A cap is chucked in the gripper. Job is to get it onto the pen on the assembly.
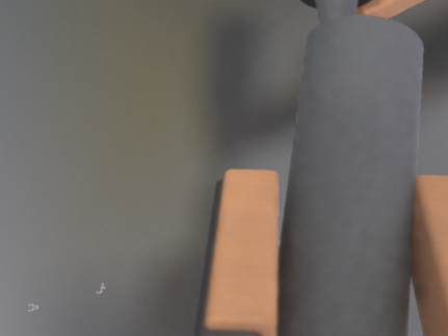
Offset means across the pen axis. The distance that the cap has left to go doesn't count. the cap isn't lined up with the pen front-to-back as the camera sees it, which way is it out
forward, toward the camera

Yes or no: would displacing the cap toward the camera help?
No

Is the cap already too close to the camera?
Yes

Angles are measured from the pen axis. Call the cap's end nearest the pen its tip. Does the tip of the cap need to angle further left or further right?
Further left

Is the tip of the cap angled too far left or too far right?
Too far right

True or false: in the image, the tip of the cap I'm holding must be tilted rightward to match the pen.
False

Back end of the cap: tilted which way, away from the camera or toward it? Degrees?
Toward the camera, 5°

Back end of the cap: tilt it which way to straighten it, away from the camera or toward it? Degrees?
Away from the camera, 5°

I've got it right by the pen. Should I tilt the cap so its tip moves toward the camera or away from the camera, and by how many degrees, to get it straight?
Tip toward the camera, 5°

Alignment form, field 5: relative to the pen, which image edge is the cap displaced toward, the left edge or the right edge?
Right edge

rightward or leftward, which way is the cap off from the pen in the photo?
rightward
